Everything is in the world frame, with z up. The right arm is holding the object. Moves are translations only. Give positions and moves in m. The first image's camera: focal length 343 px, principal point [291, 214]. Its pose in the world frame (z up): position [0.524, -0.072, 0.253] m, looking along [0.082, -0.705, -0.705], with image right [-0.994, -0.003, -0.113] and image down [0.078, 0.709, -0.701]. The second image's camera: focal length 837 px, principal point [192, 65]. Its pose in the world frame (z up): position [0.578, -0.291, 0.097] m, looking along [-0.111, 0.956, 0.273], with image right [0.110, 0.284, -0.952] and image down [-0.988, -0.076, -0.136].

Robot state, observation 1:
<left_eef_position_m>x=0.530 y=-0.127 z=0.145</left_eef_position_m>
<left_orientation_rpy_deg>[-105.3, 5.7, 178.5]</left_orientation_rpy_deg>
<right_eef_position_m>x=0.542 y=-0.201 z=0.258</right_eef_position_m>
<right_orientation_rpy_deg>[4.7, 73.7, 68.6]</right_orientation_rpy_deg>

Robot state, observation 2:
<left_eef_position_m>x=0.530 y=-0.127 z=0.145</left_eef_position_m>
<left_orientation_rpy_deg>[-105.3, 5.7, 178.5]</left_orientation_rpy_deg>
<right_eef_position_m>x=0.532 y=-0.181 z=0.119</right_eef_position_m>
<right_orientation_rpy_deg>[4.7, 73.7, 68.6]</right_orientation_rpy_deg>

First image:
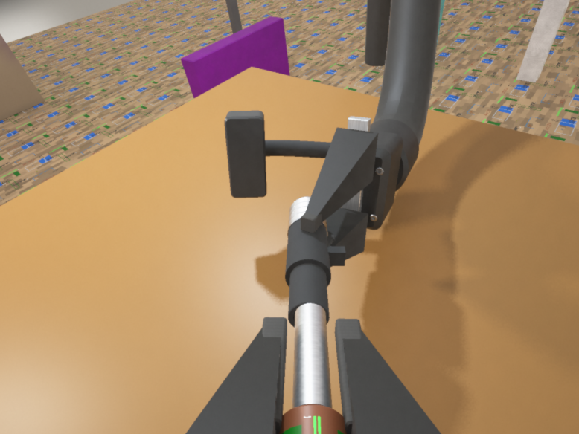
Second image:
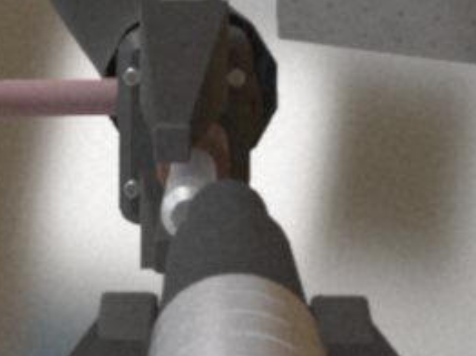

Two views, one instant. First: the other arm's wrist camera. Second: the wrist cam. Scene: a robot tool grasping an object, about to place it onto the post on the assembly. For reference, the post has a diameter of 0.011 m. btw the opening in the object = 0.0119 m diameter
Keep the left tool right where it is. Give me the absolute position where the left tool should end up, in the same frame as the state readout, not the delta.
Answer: x=0.530 y=-0.127 z=0.145
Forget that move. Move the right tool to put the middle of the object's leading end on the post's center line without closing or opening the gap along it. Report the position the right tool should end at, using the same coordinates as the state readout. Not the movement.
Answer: x=0.531 y=-0.183 z=0.126
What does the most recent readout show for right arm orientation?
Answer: [4.7, 73.7, 68.6]
